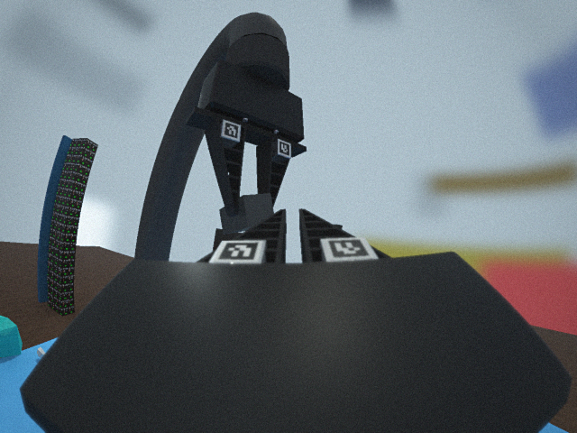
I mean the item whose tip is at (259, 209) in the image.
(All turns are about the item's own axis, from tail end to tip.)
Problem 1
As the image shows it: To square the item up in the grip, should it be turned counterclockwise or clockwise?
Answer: clockwise
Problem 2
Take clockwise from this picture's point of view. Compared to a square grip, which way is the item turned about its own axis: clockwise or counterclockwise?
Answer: counterclockwise
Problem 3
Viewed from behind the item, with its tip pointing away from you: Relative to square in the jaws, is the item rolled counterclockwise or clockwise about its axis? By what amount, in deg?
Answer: 11° clockwise
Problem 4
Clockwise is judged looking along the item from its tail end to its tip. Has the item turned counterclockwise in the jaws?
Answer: no
